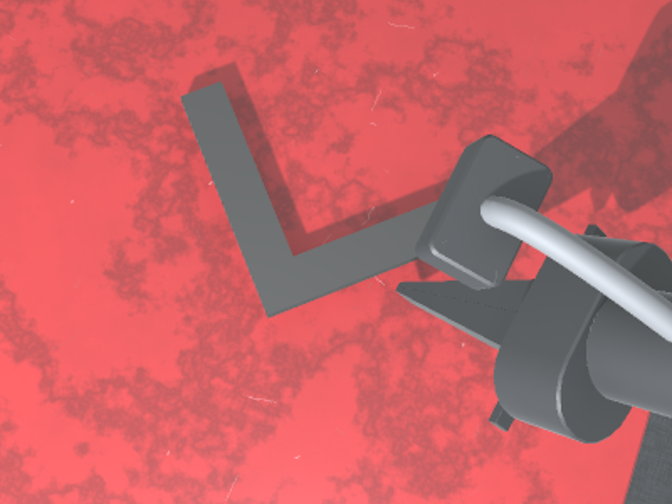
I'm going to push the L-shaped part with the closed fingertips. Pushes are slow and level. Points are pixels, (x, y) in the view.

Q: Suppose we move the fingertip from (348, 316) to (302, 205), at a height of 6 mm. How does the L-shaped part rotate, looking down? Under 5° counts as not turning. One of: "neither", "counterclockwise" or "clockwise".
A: neither
